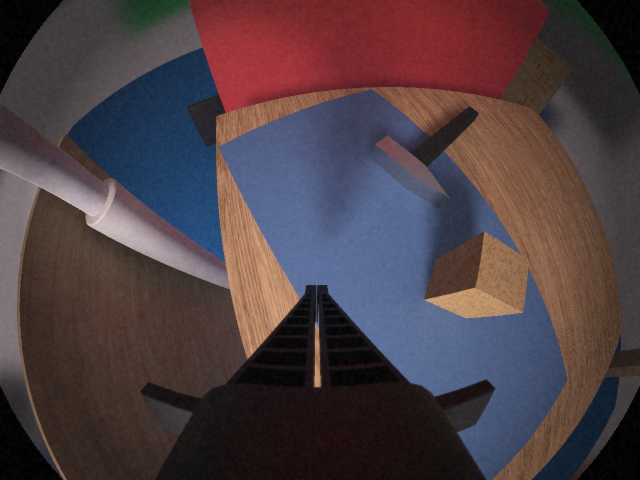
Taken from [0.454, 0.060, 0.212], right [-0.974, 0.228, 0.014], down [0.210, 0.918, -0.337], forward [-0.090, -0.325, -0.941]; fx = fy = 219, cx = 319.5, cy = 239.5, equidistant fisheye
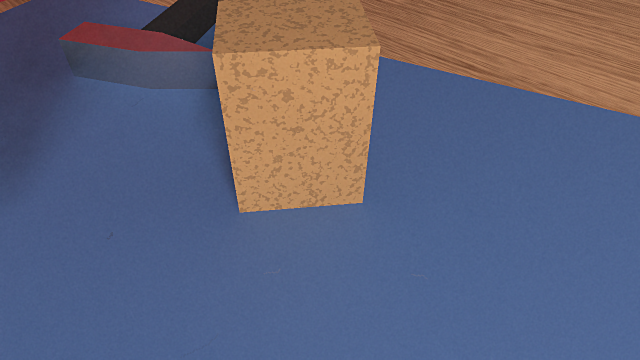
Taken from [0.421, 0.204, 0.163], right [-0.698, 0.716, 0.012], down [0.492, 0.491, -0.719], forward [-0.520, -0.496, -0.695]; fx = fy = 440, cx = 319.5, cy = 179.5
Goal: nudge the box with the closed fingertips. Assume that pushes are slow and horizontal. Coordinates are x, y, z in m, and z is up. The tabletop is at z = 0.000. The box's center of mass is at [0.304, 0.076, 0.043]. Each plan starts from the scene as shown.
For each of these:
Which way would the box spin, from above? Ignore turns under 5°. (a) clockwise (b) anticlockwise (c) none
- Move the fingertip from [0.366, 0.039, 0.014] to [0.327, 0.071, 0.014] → b
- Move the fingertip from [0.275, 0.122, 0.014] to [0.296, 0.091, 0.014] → c
